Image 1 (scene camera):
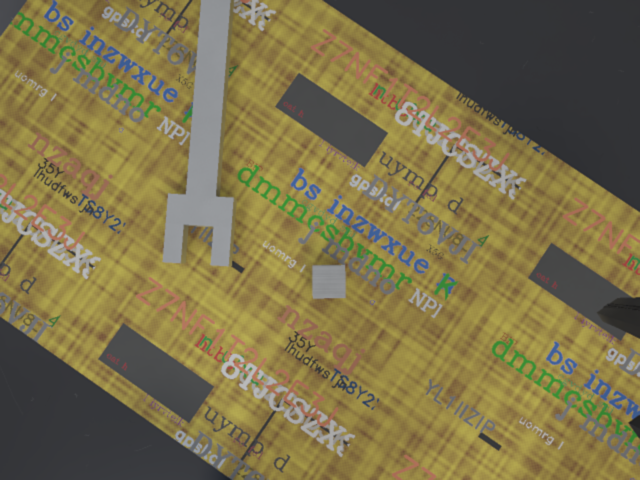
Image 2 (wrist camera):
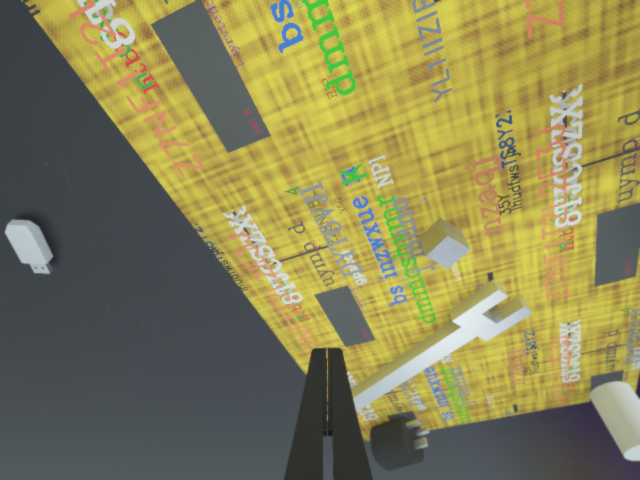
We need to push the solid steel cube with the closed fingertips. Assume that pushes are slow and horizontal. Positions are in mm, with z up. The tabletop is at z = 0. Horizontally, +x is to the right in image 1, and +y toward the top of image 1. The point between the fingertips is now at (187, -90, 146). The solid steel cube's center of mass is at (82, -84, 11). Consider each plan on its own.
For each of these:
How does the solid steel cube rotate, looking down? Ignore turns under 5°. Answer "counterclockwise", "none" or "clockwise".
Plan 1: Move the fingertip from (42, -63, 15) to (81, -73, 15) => clockwise
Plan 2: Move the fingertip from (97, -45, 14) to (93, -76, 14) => clockwise
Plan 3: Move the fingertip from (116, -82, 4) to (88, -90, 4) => clockwise
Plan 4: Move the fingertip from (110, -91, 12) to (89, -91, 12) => clockwise
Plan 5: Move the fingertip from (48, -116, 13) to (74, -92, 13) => none
